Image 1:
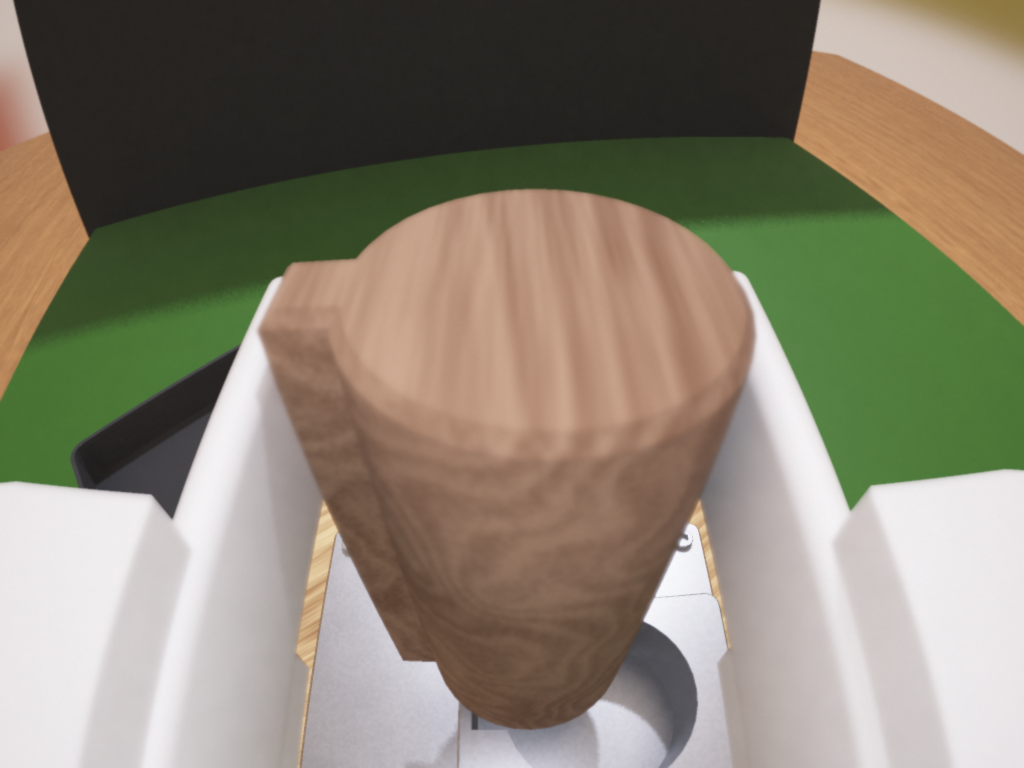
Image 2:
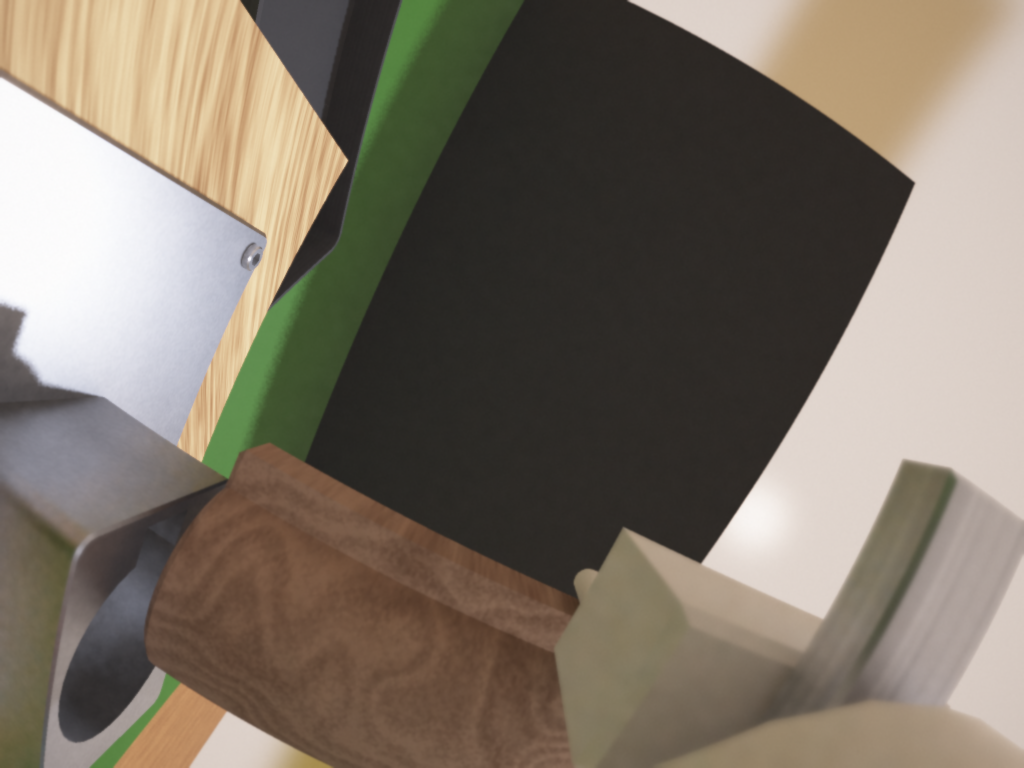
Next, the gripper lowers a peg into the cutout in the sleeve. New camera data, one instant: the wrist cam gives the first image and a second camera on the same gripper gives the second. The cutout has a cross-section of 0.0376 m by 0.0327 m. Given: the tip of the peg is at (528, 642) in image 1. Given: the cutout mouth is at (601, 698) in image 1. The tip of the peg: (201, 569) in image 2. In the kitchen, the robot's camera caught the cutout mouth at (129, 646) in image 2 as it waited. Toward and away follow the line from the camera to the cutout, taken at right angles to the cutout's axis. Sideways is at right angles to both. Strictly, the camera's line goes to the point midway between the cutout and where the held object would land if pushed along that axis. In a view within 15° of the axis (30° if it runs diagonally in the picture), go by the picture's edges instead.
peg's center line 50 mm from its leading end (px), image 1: (537, 457)
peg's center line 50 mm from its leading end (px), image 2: (521, 729)
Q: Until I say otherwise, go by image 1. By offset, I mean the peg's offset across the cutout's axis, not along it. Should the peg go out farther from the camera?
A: No
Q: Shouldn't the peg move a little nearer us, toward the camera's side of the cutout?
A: Yes
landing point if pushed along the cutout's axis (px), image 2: (184, 557)
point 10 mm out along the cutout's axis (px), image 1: (610, 681)
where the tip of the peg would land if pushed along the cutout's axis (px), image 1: (528, 648)
